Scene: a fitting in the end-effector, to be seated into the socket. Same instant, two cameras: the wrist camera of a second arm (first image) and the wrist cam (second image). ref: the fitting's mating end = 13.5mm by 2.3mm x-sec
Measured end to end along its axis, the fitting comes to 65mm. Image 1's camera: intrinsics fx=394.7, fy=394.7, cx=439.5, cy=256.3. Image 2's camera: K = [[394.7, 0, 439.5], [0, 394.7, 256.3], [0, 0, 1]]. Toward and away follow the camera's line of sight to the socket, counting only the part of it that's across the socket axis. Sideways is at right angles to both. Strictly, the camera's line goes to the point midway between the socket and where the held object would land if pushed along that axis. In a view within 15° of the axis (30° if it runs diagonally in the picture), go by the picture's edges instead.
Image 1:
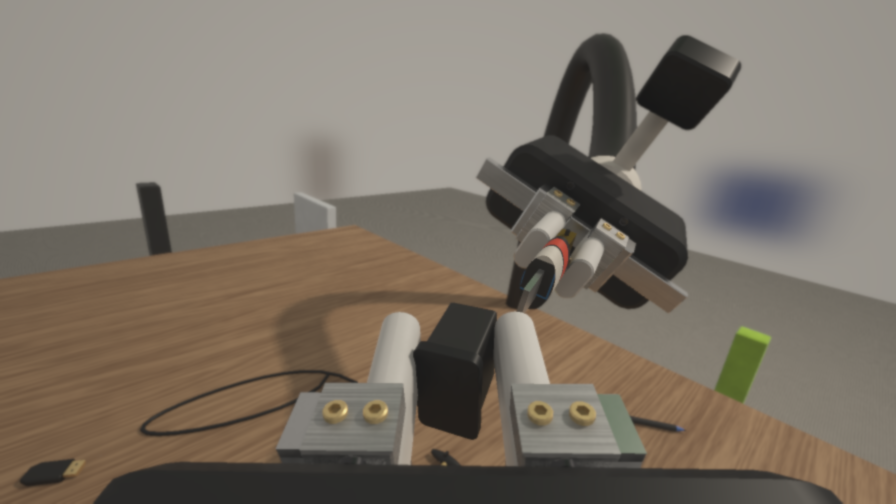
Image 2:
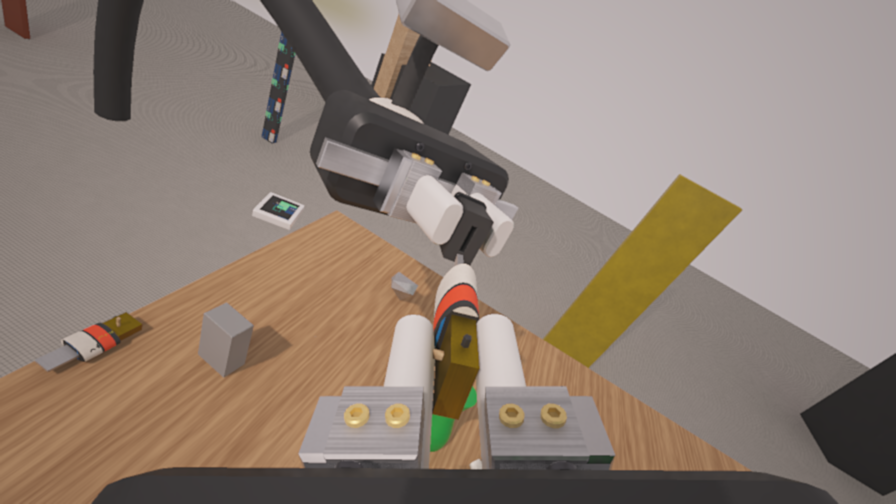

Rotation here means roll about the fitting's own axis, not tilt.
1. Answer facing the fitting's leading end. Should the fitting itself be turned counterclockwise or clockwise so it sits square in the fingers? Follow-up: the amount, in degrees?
Clockwise, 16°
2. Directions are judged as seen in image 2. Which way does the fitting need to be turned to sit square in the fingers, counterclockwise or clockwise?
Counterclockwise
